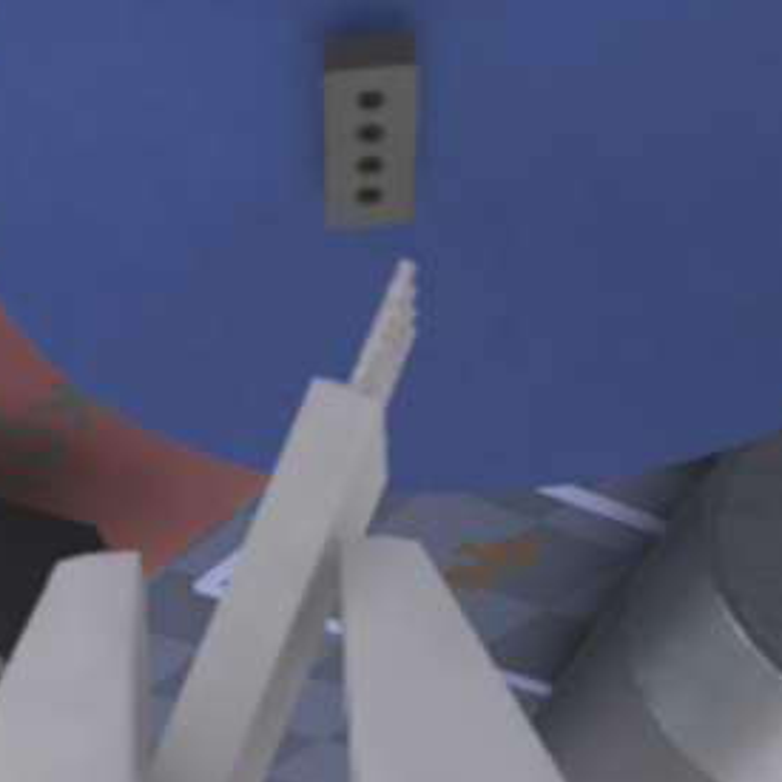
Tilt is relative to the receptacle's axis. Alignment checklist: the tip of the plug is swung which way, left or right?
right
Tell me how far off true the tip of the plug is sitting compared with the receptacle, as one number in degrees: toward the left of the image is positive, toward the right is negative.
-26°
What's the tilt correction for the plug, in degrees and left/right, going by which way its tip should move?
26° left
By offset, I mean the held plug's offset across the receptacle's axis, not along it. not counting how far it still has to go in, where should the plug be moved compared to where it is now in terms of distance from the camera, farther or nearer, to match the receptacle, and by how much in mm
farther, 1.3 mm
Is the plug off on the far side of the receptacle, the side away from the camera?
No
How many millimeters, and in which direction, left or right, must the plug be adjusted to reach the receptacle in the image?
1.2 mm, left
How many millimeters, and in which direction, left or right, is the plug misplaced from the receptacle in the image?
1.2 mm, right
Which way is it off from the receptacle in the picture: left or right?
Right
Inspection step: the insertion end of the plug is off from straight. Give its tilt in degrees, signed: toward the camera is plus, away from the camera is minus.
12°
